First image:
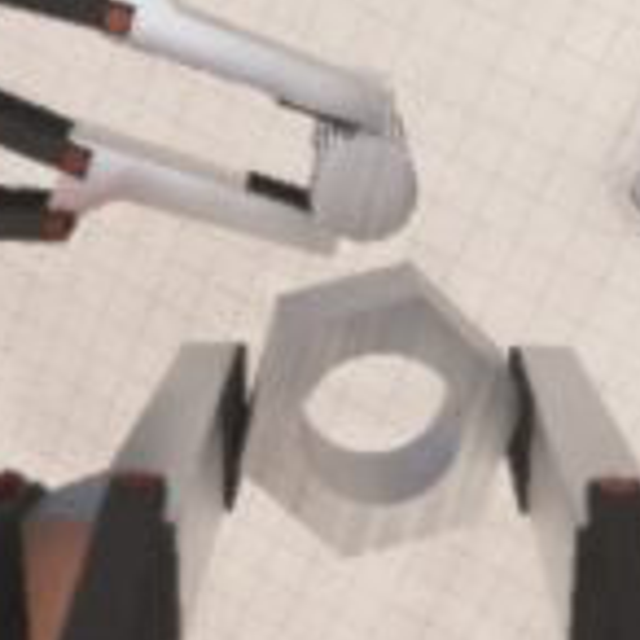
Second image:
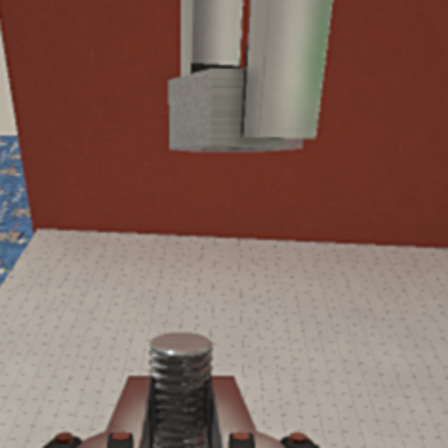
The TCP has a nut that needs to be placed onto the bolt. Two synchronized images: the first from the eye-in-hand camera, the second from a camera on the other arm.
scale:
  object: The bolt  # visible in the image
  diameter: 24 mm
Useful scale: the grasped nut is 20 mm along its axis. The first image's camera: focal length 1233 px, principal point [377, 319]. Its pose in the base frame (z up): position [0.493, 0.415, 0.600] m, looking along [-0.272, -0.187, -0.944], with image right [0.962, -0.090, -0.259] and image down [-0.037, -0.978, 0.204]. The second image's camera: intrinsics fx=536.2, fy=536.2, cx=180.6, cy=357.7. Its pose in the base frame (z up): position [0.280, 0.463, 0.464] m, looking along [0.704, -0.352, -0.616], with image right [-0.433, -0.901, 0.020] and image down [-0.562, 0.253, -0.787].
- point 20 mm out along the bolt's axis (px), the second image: [181, 287]
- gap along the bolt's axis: 65 mm
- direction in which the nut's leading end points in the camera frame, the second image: [0.01, 0.95, 0.32]
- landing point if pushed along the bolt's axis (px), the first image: [365, 278]
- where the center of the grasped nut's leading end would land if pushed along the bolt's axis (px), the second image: [229, 335]
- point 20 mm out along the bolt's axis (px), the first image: [365, 211]
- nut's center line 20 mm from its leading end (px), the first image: [381, 430]
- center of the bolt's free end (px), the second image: [181, 341]
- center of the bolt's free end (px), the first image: [363, 191]
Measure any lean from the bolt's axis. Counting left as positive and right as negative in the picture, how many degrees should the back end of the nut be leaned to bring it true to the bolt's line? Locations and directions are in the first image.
2°
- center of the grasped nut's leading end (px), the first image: [372, 384]
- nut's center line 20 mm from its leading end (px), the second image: [238, 81]
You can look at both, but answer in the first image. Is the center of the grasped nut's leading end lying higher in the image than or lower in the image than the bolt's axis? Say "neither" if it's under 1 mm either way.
lower
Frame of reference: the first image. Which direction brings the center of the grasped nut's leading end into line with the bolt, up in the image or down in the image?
up
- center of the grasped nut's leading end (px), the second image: [236, 149]
